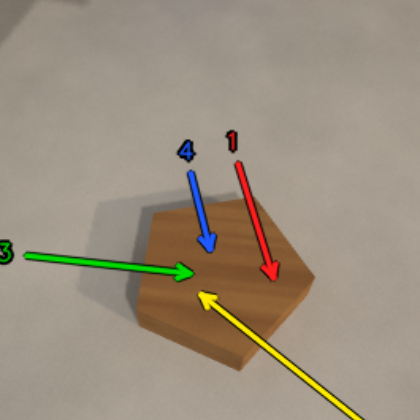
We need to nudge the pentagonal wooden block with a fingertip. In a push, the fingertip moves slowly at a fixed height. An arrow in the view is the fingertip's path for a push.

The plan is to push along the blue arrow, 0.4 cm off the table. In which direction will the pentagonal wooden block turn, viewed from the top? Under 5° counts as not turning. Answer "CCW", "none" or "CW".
none
